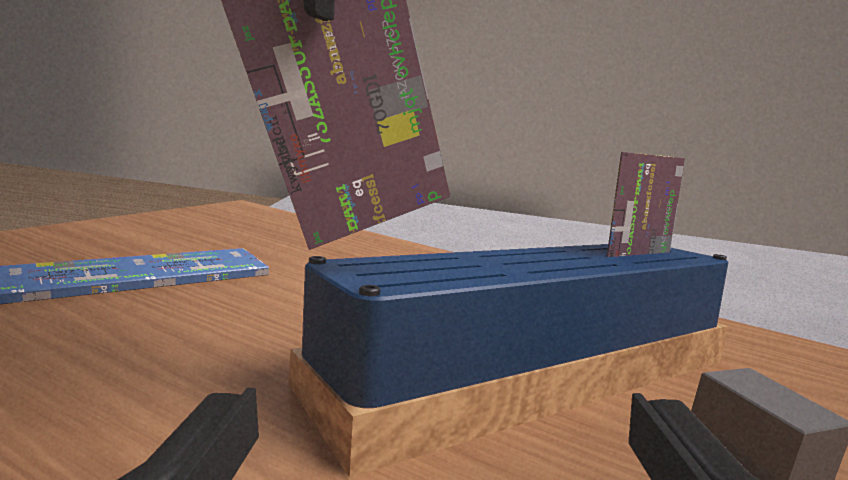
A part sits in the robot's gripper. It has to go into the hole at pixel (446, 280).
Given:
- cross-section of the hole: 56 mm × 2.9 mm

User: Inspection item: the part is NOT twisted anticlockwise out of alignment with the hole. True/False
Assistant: True

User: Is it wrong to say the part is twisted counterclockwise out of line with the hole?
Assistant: Yes

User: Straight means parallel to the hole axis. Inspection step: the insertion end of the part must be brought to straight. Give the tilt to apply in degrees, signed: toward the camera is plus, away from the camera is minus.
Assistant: 13°

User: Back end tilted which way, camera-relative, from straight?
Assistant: Toward the camera.

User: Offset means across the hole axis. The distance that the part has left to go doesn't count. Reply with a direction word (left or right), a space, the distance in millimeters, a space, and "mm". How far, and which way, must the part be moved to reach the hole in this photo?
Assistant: right 24 mm

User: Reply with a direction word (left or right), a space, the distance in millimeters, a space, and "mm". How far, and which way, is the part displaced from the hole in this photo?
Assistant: left 24 mm

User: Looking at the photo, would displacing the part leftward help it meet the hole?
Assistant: No

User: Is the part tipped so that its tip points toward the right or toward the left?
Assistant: Its tip points toward the right.

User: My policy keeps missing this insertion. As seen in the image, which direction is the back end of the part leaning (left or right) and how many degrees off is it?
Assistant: Left, 17 degrees
